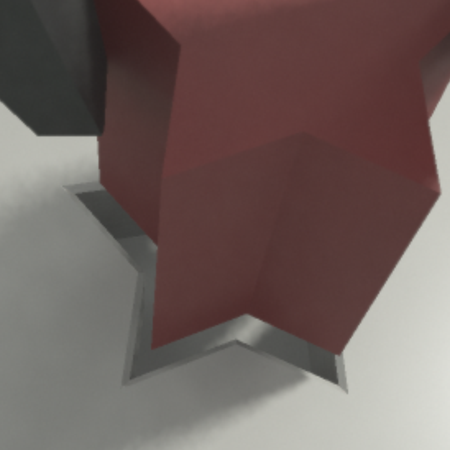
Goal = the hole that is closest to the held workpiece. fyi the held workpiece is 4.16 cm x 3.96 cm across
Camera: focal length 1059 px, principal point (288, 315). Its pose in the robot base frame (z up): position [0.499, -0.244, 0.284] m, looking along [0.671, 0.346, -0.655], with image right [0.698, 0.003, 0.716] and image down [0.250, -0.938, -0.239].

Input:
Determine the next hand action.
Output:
It's lined up and straight, so push it straight in.
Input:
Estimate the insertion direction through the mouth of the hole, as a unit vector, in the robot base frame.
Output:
[0.61, 0.01, -0.79]
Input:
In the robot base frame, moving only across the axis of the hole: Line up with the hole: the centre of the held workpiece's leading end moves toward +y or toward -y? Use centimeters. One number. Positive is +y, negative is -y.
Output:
0.03
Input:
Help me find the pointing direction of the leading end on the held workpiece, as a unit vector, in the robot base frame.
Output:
[0.61, 0.01, -0.79]
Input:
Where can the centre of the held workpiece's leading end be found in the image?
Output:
(246, 233)
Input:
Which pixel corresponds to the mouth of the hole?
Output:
(237, 247)
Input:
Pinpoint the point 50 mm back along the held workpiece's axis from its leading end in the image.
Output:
(299, 26)
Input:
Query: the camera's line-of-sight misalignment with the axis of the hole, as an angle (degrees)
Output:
24 deg
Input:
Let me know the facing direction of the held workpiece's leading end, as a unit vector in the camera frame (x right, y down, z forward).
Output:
[-0.14, 0.33, 0.93]
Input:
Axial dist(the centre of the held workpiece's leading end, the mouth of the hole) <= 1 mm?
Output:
no
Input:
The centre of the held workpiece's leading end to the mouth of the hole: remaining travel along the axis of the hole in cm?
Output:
0.58 cm
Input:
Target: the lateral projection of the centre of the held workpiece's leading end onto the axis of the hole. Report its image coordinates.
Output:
(240, 231)
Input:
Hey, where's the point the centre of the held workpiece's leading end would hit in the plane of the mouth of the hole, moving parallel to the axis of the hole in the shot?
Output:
(242, 249)
